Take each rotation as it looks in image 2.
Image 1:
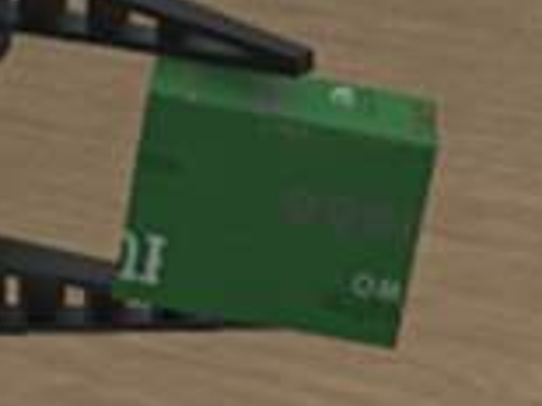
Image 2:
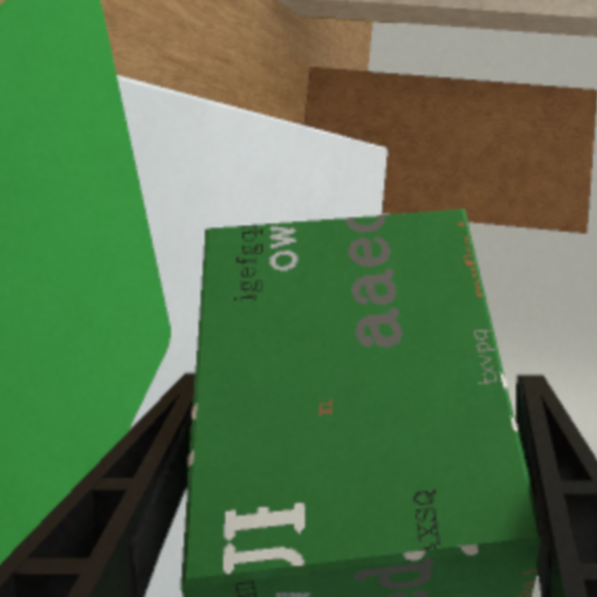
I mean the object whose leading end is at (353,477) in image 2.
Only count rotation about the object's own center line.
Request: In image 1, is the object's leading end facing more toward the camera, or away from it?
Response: toward
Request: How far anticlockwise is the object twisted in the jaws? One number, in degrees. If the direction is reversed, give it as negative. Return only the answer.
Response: 8
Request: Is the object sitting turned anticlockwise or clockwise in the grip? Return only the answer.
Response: anticlockwise
